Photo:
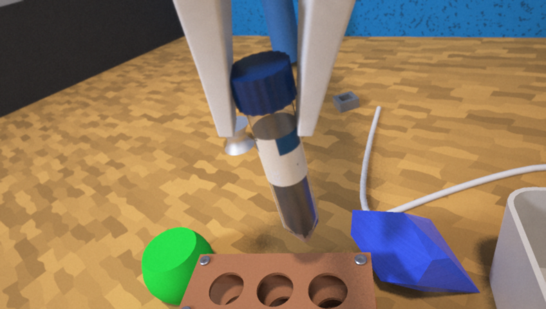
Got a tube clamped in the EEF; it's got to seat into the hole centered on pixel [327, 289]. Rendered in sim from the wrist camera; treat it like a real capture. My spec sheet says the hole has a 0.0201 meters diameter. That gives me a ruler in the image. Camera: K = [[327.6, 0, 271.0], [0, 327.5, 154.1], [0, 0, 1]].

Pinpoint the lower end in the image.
(305, 238)

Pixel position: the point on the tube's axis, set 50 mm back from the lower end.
(285, 166)

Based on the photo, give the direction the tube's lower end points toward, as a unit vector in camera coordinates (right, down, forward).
[0.23, 0.76, 0.61]

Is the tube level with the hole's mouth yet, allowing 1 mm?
No

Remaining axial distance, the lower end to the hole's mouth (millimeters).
23 mm

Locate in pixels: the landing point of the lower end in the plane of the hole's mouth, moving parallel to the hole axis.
(312, 267)

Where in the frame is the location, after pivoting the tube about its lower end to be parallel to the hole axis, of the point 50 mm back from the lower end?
(286, 160)

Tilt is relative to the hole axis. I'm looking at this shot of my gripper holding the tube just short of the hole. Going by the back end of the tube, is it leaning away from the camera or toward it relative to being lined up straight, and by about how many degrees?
Toward the camera, 4.3°

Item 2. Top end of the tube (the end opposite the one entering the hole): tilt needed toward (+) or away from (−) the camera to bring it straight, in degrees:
-4.3°

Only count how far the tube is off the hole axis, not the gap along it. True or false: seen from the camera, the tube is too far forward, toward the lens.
False

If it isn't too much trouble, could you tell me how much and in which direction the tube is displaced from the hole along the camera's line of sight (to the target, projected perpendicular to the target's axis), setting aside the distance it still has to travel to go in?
15 mm away from the camera
